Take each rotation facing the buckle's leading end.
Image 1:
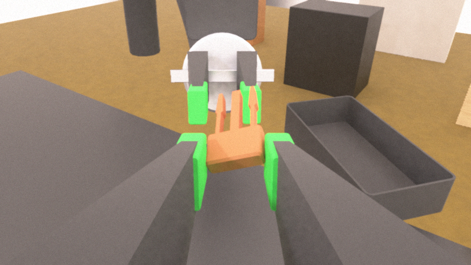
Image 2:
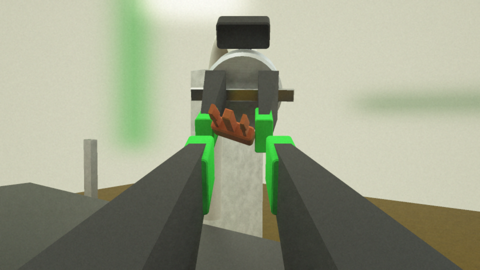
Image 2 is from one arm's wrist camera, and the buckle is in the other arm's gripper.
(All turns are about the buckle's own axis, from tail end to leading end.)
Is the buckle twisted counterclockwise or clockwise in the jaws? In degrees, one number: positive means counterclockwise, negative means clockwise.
-18
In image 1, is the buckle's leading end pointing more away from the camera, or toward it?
away
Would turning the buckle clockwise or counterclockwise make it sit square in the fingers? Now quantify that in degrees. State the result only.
counterclockwise, 18°
